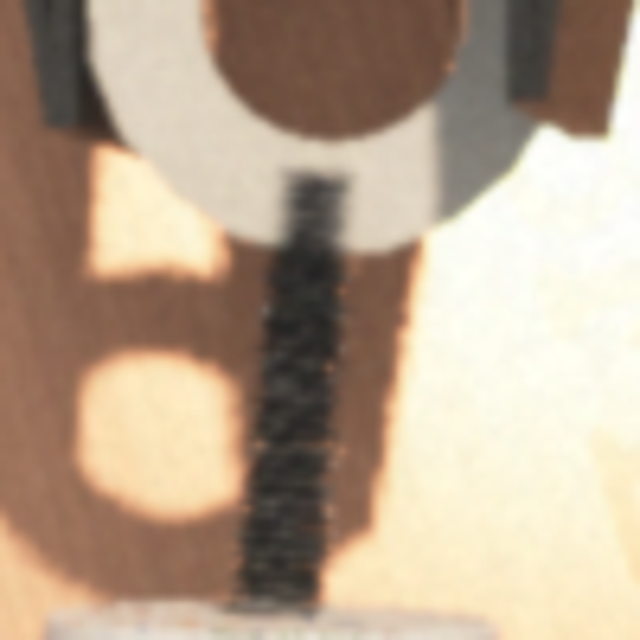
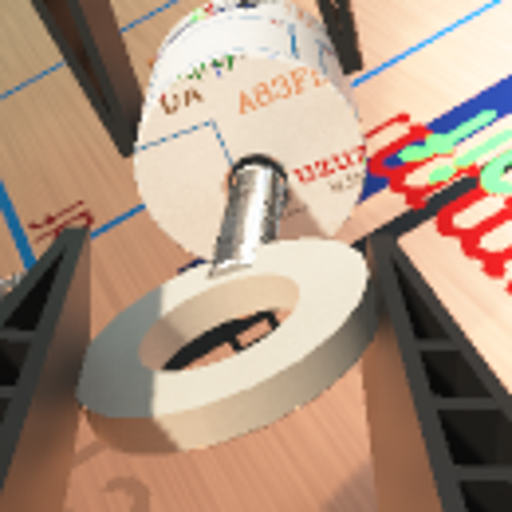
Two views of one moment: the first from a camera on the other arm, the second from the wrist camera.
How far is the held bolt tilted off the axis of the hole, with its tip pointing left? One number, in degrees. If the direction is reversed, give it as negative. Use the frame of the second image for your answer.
-5
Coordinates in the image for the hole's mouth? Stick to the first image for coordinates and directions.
(276, 612)
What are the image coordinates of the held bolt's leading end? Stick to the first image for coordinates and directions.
(277, 606)
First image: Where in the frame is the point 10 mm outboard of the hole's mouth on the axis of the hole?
(279, 479)
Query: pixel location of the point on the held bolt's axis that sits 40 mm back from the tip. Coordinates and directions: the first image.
(327, 69)
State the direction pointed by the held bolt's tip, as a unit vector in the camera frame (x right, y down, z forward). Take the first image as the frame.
[-0.09, 0.99, 0.08]
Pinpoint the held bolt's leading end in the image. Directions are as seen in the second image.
(258, 188)
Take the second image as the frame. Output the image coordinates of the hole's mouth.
(258, 186)
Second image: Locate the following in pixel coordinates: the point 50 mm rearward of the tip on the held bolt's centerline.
(220, 365)
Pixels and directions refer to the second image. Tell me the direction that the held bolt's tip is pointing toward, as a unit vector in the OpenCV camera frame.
[0.10, -0.30, 0.95]
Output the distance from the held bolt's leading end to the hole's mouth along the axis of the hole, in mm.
0 mm
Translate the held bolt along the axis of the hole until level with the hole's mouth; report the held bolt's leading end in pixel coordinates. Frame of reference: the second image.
(258, 186)
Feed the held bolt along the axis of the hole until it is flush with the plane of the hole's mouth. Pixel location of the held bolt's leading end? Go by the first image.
(277, 612)
